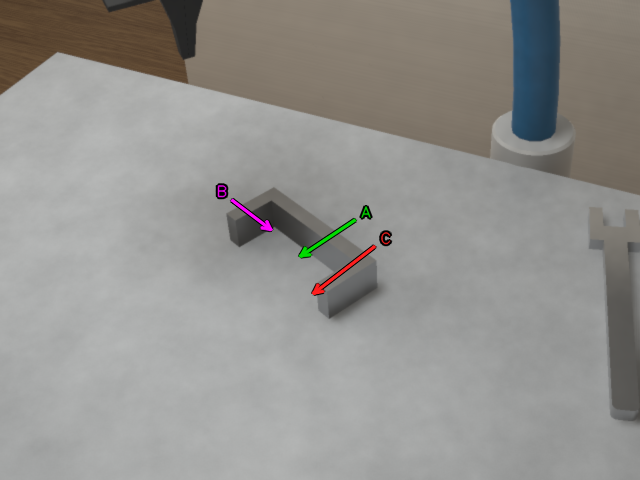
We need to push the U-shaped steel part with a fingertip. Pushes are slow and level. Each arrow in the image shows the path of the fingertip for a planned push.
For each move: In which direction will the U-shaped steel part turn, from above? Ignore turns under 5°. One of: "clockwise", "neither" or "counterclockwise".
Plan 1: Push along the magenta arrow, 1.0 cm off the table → neither
